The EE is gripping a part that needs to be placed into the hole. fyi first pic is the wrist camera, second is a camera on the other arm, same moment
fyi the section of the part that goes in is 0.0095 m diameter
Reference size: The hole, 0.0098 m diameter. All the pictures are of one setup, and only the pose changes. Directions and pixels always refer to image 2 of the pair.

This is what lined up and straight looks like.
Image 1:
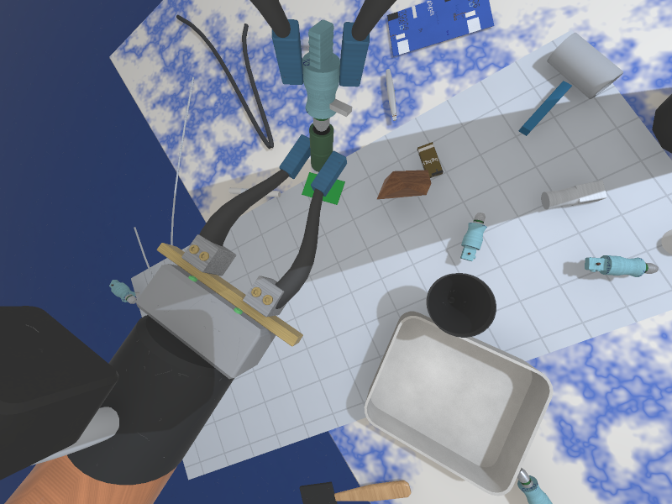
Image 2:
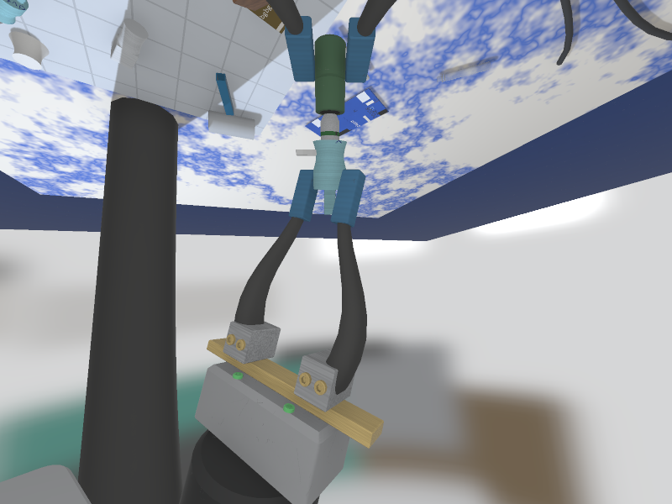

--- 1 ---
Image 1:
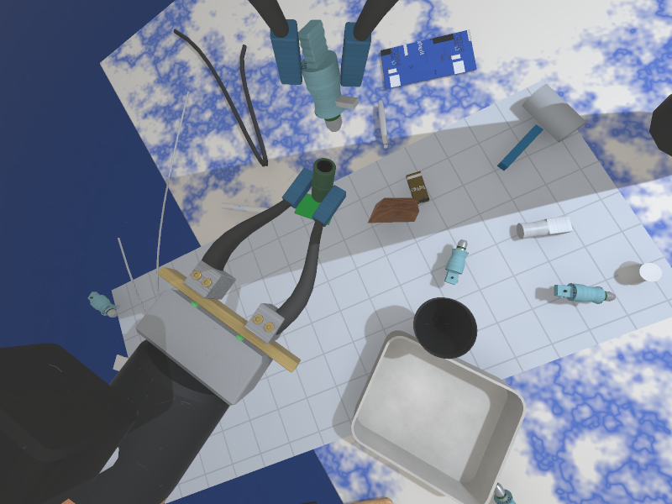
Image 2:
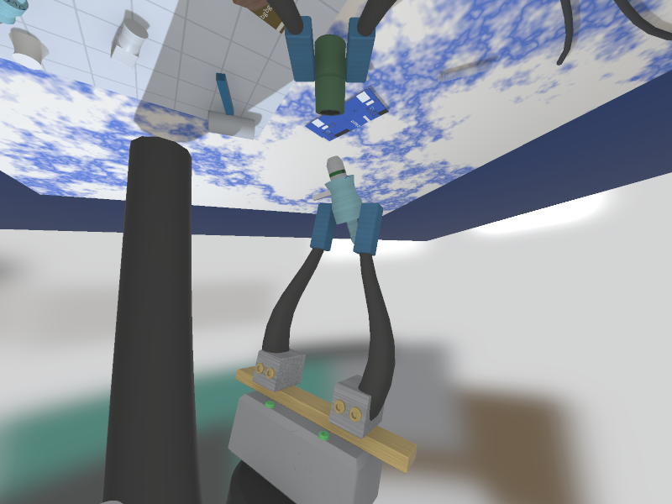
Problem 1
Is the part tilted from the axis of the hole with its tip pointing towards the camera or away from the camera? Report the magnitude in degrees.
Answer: 10° away
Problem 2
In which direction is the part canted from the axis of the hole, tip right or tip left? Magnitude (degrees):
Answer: 17° left
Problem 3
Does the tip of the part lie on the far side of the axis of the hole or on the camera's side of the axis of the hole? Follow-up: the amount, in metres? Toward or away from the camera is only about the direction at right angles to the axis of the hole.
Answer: 0.010 m to the far side
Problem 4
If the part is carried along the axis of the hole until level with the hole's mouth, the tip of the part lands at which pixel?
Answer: [333, 117]
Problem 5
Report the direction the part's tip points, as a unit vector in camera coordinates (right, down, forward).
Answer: [-0.29, -0.95, -0.12]

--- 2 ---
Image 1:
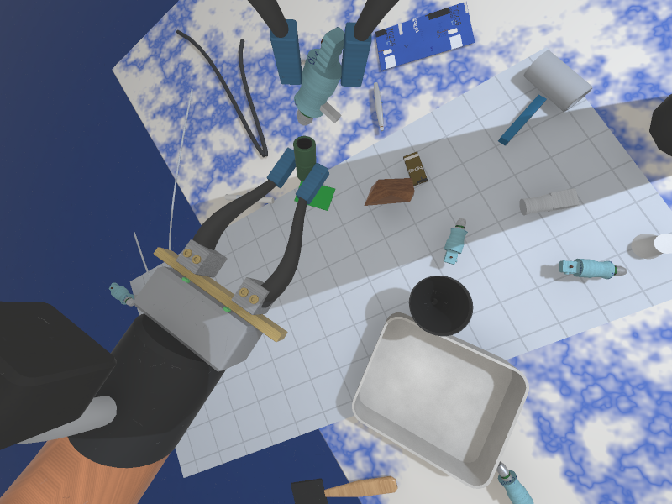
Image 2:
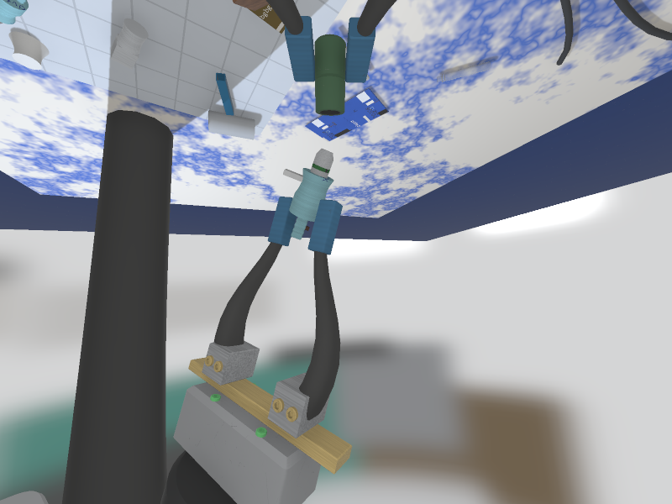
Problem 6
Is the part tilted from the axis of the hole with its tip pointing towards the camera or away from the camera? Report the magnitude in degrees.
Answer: 7° towards
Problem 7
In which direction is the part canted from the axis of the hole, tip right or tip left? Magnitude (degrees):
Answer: 21° right
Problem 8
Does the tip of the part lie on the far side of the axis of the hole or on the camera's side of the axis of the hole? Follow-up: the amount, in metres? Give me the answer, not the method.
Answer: 0.001 m to the camera's side
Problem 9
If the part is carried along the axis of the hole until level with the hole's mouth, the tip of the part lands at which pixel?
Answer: [327, 111]
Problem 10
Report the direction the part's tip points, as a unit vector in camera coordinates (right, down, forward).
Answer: [0.37, -0.86, -0.36]

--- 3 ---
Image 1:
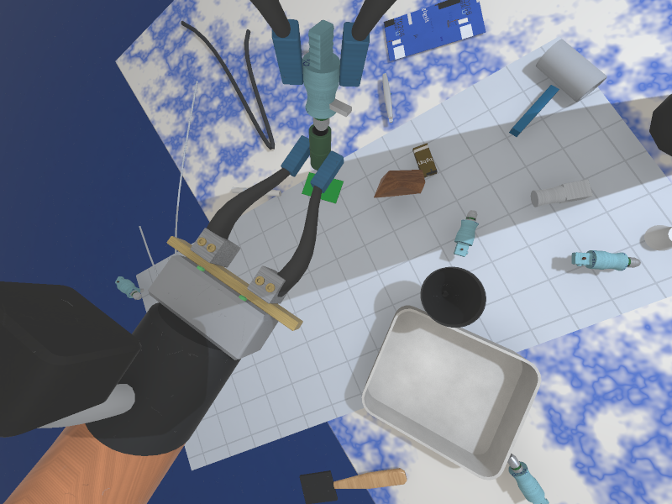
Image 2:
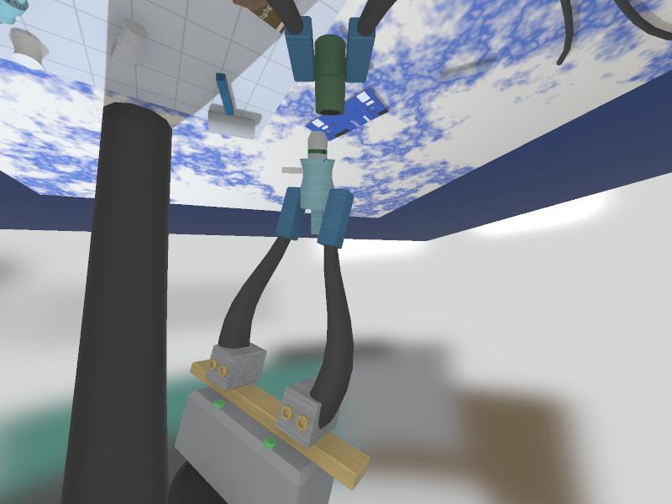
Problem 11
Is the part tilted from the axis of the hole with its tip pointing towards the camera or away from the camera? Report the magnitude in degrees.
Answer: 1° away
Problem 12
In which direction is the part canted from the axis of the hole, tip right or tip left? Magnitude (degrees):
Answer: 1° right
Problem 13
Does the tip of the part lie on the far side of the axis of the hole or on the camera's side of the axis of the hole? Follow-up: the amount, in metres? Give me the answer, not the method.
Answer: 0.007 m to the camera's side
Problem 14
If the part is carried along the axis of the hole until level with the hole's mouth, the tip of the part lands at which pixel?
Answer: [317, 108]
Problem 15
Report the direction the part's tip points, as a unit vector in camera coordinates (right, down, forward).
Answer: [0.02, -0.96, -0.27]

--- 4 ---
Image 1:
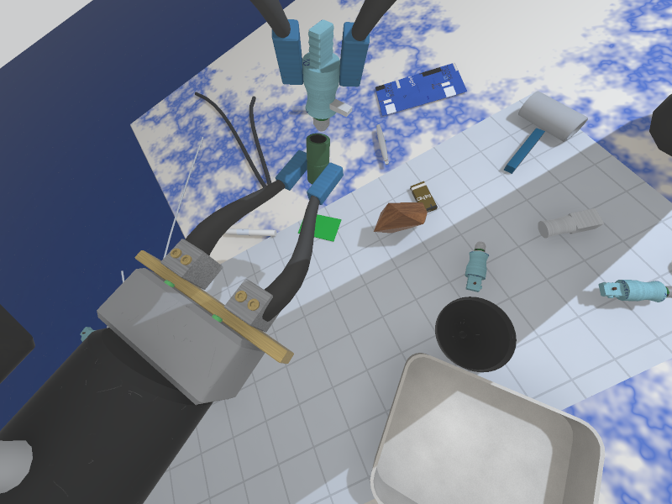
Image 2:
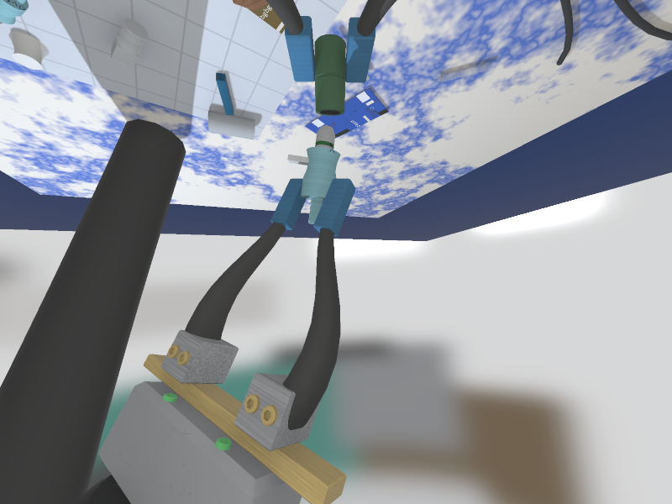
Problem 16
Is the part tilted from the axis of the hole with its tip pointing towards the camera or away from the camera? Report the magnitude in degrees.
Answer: 13° away
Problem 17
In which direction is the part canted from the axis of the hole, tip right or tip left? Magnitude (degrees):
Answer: 7° right
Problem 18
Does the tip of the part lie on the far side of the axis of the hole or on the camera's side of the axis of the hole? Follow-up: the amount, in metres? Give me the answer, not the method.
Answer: 0.001 m to the far side
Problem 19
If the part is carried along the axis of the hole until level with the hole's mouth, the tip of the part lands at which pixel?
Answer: [326, 113]
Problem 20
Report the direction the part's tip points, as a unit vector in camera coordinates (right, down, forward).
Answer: [0.13, -0.99, -0.06]
